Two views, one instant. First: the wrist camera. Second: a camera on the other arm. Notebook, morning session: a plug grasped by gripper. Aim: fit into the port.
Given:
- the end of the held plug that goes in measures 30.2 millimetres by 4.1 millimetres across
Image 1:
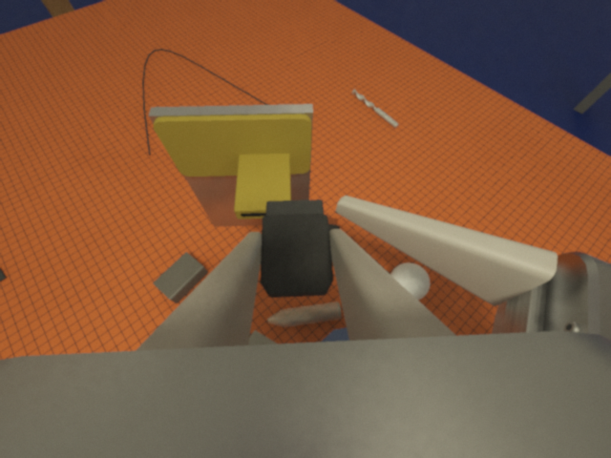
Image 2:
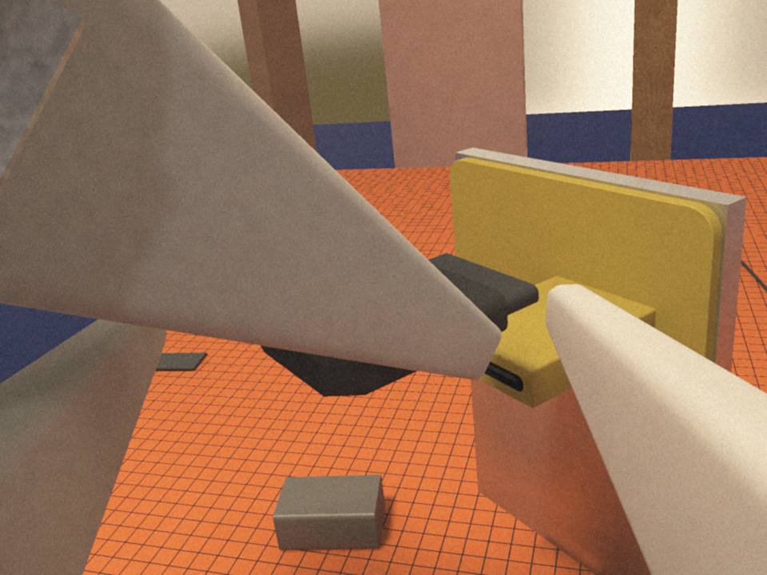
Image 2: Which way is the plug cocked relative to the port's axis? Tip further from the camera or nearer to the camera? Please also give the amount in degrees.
0°
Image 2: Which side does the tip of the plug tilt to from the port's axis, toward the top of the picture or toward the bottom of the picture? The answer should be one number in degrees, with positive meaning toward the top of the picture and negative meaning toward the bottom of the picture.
0
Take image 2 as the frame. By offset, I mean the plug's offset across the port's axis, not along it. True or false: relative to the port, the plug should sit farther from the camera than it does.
True
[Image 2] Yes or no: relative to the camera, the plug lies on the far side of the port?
No
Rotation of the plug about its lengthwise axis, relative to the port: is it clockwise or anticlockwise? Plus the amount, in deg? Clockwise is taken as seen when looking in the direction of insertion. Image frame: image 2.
0°
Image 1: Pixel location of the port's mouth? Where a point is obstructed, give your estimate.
(263, 214)
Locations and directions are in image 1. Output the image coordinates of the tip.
(294, 202)
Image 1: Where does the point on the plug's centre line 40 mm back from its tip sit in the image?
(296, 274)
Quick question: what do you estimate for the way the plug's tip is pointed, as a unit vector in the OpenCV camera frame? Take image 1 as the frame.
[-0.04, -0.89, 0.46]
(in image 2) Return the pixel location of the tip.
(488, 275)
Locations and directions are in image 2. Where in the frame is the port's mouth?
(482, 364)
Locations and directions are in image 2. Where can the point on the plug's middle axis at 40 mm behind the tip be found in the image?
(334, 339)
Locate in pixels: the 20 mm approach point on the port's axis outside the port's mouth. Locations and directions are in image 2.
(423, 392)
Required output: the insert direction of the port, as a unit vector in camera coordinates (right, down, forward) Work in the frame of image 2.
[0.81, -0.30, 0.50]
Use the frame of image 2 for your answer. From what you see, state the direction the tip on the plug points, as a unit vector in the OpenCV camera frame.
[0.81, -0.31, 0.50]
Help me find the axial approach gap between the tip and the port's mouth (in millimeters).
14.8 mm
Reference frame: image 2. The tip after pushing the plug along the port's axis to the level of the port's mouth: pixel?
(537, 256)
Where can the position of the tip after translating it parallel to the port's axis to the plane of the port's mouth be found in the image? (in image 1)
(293, 179)
